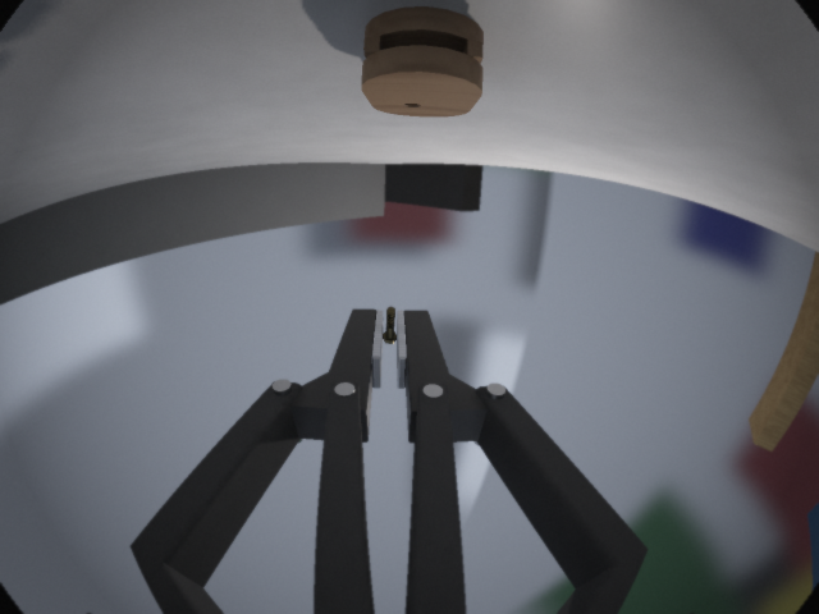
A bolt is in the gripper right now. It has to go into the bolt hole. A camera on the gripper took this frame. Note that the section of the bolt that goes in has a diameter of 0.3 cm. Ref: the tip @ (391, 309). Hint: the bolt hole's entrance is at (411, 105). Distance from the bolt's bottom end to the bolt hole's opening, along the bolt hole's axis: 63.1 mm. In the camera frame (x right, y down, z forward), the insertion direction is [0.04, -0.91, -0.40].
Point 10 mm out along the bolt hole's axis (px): (410, 139)

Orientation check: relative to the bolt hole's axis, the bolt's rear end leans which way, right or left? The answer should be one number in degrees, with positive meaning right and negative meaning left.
-2
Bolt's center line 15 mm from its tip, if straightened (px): (390, 348)

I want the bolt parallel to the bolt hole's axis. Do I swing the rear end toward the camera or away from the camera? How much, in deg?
Toward, 24°

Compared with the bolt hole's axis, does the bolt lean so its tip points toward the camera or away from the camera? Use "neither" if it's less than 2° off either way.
Toward
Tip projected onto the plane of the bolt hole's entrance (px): (397, 107)

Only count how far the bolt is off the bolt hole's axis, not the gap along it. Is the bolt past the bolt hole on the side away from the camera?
Yes

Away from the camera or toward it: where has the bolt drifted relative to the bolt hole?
Away from it
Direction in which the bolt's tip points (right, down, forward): [0.08, -0.67, -0.74]
